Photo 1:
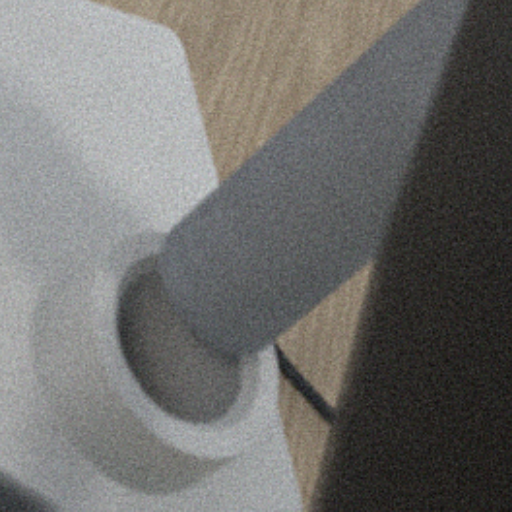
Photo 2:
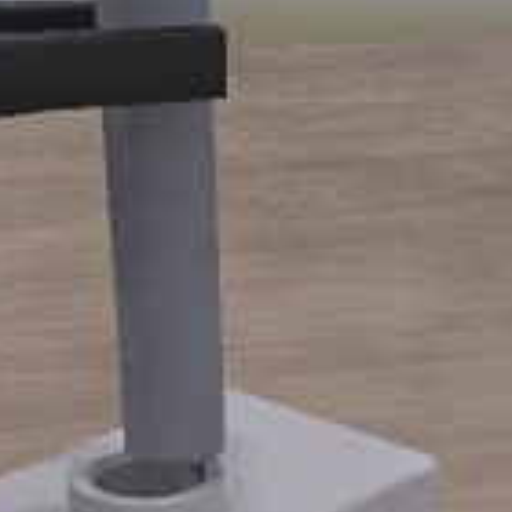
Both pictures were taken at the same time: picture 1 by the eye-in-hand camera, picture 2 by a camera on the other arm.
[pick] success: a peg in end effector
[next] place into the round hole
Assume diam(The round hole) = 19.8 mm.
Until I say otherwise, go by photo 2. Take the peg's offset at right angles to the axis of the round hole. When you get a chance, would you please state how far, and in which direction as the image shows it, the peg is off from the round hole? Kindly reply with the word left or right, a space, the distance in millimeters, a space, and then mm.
right 6 mm
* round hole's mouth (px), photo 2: [145, 473]
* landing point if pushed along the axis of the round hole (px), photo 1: [199, 302]
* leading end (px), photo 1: [214, 290]
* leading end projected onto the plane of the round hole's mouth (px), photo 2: [176, 469]
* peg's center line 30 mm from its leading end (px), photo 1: [371, 154]
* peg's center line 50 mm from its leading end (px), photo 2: [161, 174]
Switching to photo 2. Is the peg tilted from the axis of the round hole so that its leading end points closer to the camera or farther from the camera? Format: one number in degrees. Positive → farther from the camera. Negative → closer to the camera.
-4
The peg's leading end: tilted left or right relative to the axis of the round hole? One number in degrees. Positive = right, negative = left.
1
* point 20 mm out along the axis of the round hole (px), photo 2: [141, 369]
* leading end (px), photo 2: [175, 454]
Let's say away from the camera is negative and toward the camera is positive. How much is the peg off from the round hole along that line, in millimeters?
-2 mm
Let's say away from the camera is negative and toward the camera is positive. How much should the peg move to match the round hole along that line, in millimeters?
+2 mm
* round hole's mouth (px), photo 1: [190, 338]
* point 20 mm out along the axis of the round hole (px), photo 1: [303, 257]
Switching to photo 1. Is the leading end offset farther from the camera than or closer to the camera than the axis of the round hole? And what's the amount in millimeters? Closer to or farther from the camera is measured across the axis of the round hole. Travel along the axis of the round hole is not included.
farther, 5 mm
